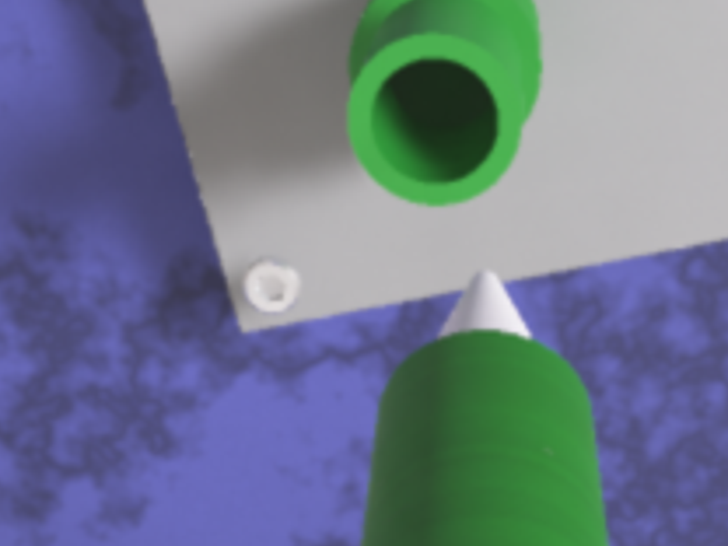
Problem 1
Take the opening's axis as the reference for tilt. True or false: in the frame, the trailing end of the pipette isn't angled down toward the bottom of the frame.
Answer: False
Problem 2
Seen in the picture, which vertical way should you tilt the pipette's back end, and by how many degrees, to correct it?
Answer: Up, 5°
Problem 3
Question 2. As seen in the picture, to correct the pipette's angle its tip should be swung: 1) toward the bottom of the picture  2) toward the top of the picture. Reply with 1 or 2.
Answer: 1
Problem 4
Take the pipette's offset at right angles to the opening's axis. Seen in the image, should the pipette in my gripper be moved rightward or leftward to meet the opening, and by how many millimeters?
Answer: Leftward, 4.8 mm
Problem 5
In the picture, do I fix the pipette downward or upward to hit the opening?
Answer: Fix it upward in the picture.
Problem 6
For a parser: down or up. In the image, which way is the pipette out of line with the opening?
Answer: down
